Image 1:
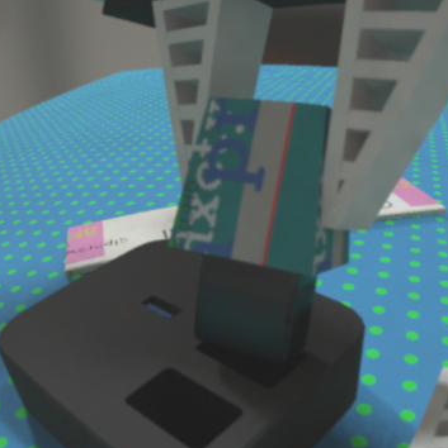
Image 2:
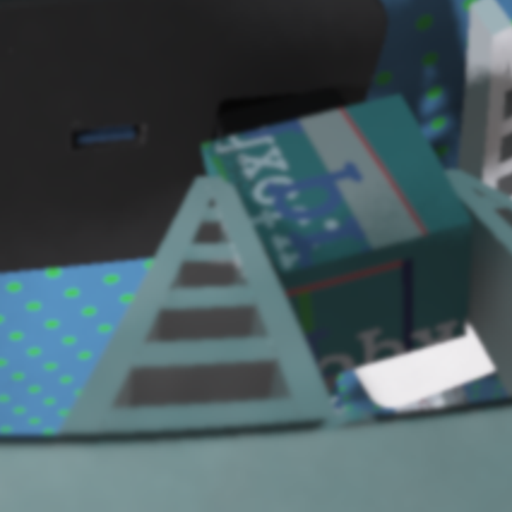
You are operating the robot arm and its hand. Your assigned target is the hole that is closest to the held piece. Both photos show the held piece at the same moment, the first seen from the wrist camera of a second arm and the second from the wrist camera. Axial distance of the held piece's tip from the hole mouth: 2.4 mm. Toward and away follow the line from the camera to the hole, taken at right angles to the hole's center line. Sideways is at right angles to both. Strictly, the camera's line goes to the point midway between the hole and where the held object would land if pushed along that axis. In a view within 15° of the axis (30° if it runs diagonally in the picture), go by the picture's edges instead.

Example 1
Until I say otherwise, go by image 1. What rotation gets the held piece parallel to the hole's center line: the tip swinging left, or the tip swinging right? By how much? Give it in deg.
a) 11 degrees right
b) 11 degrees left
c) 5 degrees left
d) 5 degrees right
a
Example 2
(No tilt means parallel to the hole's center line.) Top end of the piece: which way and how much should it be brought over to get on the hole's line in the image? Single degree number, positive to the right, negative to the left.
-11°
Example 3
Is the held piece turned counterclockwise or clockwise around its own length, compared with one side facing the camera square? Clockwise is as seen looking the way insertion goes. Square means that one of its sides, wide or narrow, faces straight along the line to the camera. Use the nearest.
clockwise
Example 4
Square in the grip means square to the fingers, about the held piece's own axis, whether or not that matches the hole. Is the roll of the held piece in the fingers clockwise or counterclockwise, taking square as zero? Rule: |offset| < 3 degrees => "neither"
counterclockwise
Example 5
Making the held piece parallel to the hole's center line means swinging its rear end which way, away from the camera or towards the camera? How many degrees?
towards, 19 degrees
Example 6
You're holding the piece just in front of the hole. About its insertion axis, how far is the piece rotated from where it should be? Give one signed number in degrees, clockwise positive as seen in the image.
-13°
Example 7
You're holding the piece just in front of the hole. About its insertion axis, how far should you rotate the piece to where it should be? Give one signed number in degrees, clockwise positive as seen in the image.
+13°
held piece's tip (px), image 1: [249, 343]
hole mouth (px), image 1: [250, 351]
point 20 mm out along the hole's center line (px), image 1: [245, 274]
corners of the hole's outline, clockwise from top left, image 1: [192, 348], [233, 319], [309, 356], [270, 390]
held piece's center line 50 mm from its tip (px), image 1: [283, 110]
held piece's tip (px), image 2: [279, 132]
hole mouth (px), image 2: [275, 122]
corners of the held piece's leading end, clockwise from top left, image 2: [215, 115], [331, 85], [339, 149], [228, 177]
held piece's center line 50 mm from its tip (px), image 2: [380, 305]
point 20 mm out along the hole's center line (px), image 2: [311, 211]
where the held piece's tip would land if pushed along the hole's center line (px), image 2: [275, 122]
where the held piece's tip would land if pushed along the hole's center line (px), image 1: [250, 351]
